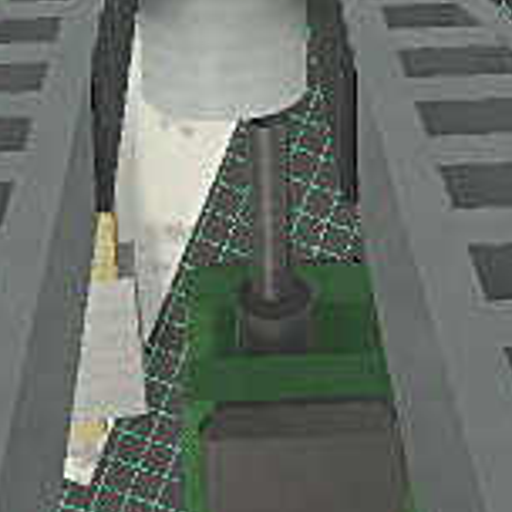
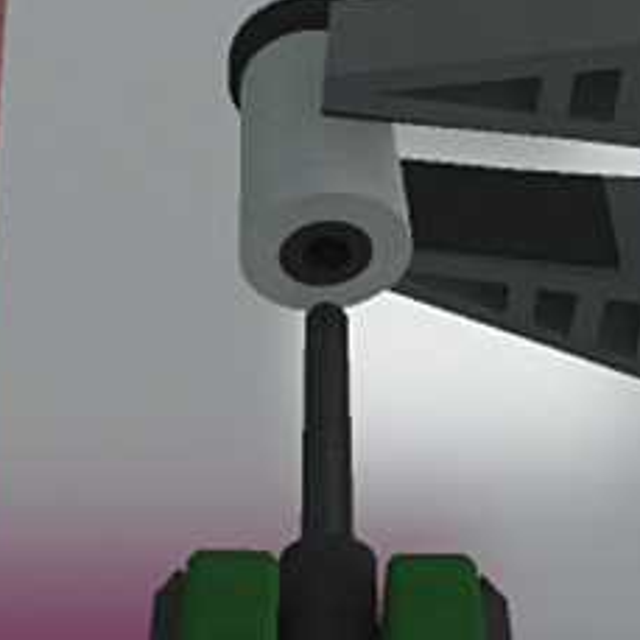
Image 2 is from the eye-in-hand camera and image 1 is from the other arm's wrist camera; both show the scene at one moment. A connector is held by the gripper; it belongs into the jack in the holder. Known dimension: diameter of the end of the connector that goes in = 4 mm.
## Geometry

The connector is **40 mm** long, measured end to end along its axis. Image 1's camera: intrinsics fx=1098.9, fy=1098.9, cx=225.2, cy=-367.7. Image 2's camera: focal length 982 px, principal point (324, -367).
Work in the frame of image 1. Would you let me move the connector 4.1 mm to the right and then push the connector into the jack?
Not yet. That move goes the wrong way. Swing the connector's back end 4° nearer to the camera, pivoting on its tip. Move the connector 4.1 mm to the left. Then slide it straight in.
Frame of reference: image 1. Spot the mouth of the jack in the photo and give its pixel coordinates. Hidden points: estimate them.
(223, 85)
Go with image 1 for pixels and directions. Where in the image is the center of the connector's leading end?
(267, 111)
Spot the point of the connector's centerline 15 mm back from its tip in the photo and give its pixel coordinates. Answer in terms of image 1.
(272, 264)
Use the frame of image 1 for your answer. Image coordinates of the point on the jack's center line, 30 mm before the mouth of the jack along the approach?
(233, 404)
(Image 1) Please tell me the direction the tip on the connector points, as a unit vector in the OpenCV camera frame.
[-0.03, -1.00, -0.05]
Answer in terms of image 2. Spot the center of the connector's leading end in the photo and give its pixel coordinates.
(326, 312)
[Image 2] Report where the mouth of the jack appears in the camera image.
(326, 253)
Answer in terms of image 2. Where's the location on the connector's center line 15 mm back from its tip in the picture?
(327, 512)
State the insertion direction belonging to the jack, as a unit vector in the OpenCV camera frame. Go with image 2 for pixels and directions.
[-0.07, -0.38, 0.92]
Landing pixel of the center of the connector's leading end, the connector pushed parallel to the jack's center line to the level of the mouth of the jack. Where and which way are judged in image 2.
(324, 284)
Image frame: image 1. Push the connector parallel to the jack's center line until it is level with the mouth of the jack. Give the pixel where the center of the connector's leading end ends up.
(266, 84)
